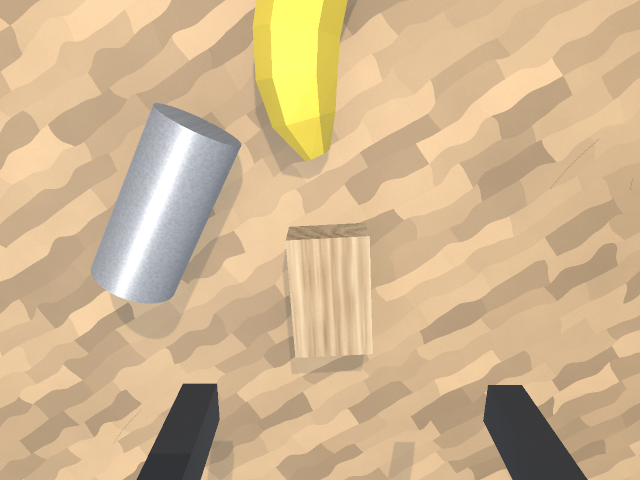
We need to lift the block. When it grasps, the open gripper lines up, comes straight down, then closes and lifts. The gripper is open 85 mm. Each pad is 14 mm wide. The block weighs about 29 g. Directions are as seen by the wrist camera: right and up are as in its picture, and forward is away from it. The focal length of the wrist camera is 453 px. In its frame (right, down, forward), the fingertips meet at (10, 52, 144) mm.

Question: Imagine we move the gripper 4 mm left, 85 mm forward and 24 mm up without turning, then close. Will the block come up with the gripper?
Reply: Yes
